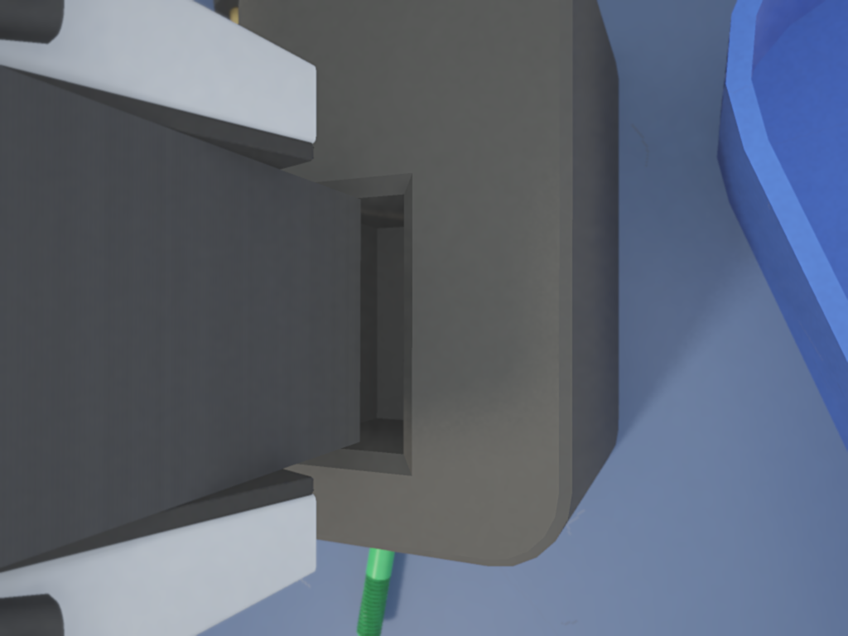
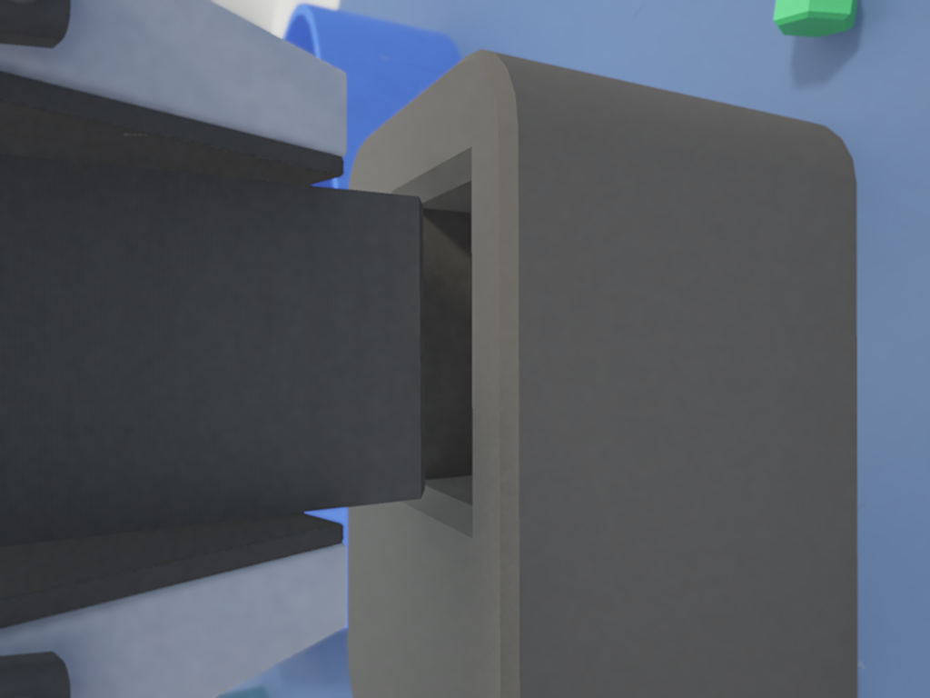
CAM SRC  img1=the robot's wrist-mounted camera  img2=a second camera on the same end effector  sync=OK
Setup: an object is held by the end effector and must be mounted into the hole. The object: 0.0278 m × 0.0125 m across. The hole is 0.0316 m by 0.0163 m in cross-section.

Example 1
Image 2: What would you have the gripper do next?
It's lined up and straight, so guide it straight in.
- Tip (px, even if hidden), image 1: (316, 320)
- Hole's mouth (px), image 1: (337, 324)
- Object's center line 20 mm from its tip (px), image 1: (195, 319)
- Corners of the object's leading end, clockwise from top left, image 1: (278, 213), (358, 206), (357, 434), (277, 427)
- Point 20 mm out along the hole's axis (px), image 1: (227, 324)
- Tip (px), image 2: (401, 347)
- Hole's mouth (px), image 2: (426, 343)
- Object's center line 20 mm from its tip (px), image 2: (188, 349)
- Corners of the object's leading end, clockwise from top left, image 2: (381, 225), (423, 206), (425, 489), (383, 470)
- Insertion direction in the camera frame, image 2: [0.89, 0.00, 0.46]
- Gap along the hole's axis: 3.2 mm
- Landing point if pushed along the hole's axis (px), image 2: (430, 347)
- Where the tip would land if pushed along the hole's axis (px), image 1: (330, 320)
